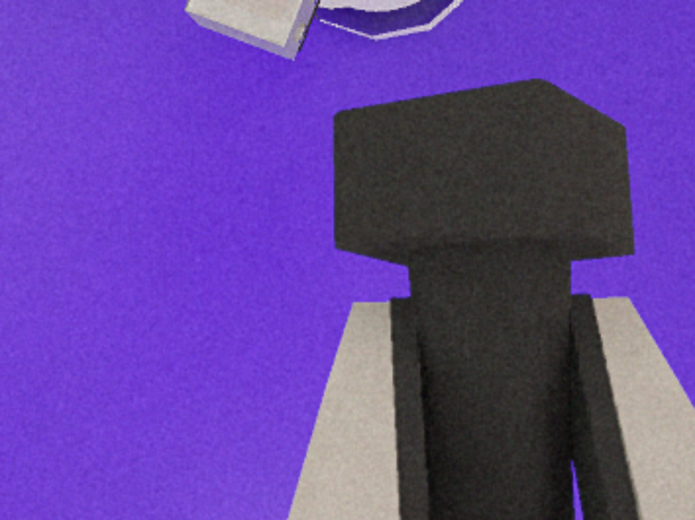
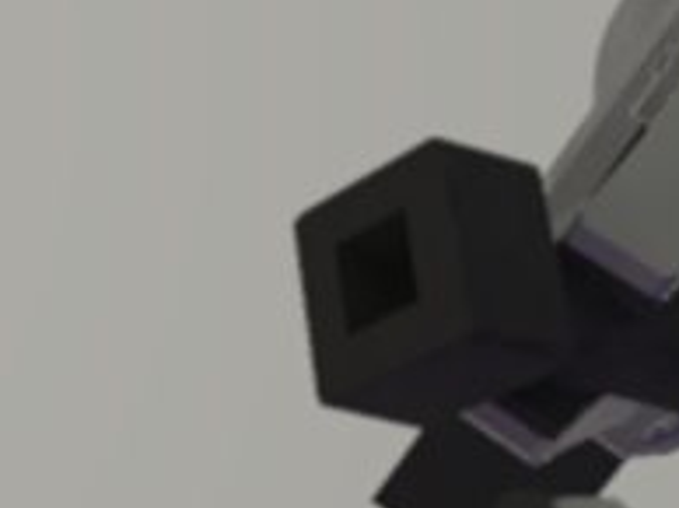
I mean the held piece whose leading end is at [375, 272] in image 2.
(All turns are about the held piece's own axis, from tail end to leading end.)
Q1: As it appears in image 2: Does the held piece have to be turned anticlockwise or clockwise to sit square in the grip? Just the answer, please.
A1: anticlockwise
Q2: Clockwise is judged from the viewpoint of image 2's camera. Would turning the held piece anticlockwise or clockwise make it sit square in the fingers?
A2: anticlockwise
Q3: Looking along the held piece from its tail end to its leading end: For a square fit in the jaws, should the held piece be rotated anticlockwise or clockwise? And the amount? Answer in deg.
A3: 30.0 degrees clockwise
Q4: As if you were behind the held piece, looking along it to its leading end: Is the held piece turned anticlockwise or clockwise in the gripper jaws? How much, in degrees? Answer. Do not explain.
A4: 30.0 degrees anticlockwise
